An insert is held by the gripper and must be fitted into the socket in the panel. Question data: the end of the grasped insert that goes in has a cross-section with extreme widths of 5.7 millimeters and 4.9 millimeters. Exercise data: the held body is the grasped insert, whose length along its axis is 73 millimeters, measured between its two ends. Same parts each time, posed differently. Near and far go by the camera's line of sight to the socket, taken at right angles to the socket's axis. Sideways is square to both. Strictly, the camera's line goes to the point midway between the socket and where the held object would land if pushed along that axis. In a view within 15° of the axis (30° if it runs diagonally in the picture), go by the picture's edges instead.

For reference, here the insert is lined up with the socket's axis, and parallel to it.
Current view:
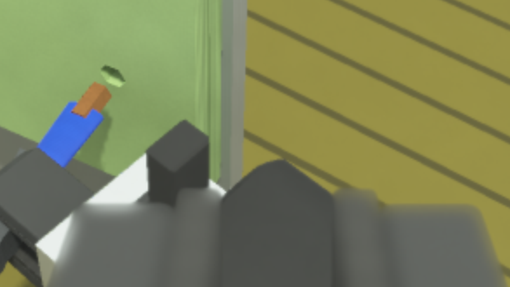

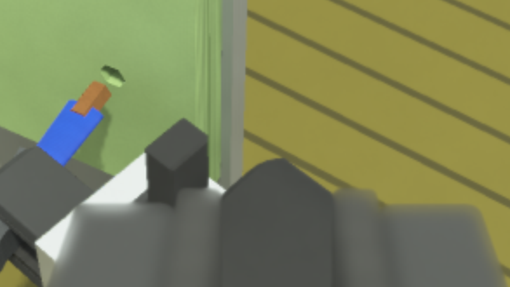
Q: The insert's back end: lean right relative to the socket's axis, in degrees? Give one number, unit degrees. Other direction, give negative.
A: 0
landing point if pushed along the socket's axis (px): (111, 75)
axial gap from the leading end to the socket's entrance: 4.5 mm

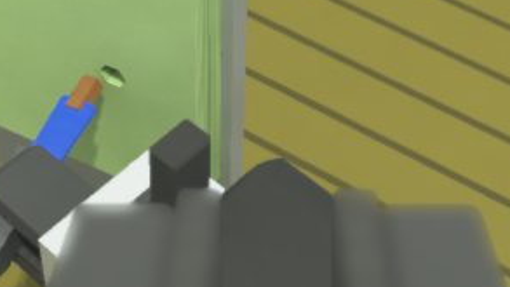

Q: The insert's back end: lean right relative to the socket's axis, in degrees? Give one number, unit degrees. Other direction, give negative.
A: 4
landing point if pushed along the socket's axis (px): (97, 76)
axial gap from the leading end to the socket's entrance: 2.3 mm

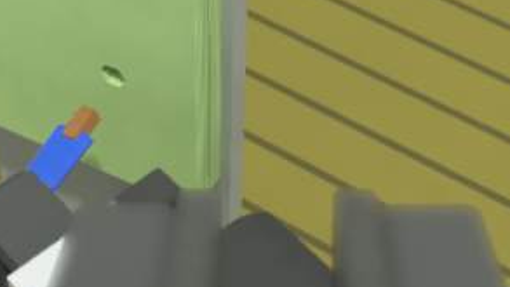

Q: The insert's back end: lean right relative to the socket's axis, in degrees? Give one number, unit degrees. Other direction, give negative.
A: 0
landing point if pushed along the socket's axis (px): (115, 80)
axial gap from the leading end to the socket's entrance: 10.8 mm

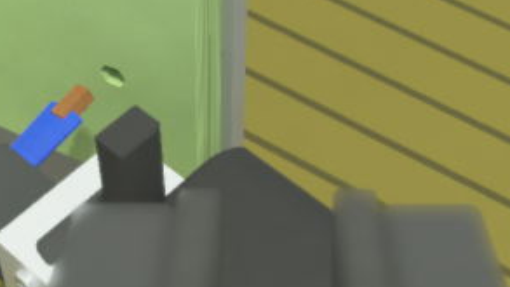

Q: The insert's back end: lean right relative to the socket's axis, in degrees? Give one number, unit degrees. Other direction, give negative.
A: -6
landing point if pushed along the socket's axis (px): (106, 65)
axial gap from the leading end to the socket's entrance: 8.9 mm

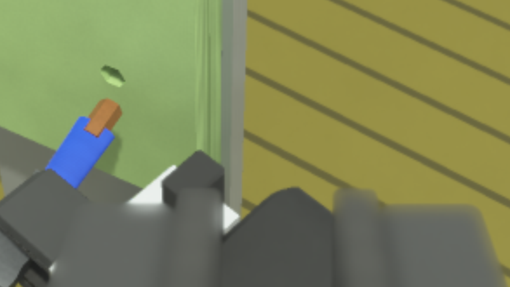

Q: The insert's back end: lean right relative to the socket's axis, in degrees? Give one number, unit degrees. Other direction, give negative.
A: 2
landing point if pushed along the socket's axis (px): (126, 86)
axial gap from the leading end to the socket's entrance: 6.1 mm

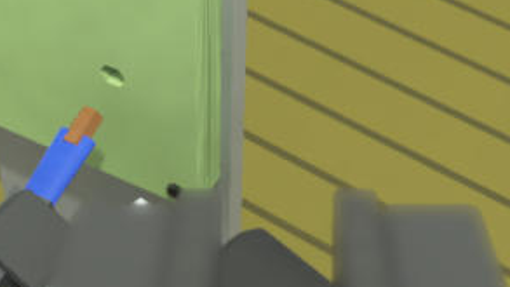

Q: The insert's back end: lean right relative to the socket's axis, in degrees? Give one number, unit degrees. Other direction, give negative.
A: 4
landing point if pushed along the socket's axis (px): (111, 88)
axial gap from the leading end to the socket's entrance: 7.9 mm

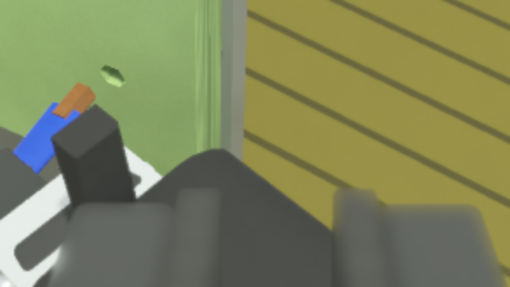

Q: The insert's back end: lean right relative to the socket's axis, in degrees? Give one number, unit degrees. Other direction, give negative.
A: -2
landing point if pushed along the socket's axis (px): (110, 59)
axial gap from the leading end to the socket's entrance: 10.1 mm
